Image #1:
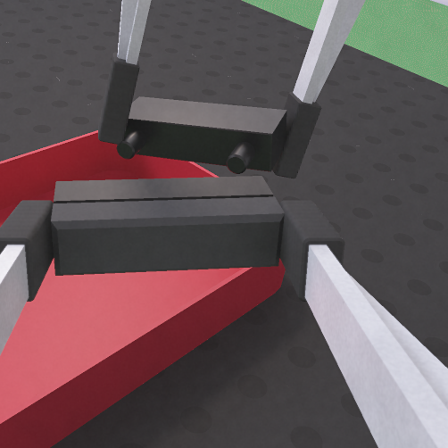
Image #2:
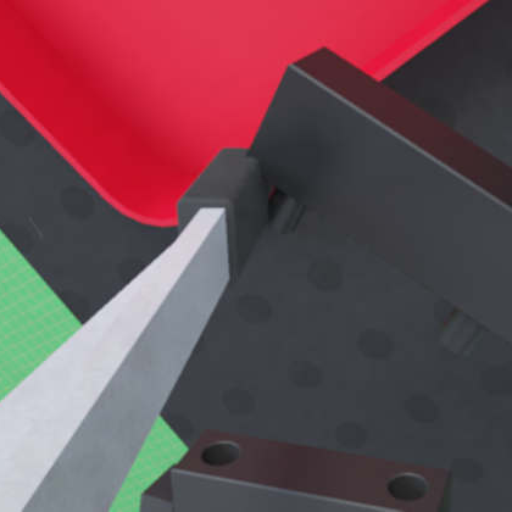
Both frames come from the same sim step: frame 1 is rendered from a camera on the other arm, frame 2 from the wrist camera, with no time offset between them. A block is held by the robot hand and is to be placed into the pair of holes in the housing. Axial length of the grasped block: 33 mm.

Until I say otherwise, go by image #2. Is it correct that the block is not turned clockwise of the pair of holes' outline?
No
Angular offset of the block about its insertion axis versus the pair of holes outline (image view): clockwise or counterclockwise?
clockwise
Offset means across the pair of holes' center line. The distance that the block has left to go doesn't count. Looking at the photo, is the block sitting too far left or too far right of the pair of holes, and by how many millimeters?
Too far right, 11 mm
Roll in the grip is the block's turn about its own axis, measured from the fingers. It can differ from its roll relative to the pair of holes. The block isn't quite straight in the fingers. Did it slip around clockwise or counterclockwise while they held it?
It slipped around clockwise, 20 degrees.
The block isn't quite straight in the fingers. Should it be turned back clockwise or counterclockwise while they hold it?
It should be turned back counterclockwise, 20 degrees.
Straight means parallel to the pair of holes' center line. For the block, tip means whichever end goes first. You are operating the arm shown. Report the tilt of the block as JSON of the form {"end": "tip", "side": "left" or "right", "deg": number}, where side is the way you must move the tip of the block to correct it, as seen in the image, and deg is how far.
{"end": "tip", "side": "right", "deg": 25}
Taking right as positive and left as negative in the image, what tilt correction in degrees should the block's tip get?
25°
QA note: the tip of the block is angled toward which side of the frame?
Left
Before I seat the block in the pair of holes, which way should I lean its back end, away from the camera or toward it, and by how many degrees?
Away from the camera, by 16 degrees.
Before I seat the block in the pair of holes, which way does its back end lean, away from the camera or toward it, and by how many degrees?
Toward the camera, by 16 degrees.
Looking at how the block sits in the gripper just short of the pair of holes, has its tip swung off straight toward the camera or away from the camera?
Its tip has swung 16° away from the camera.
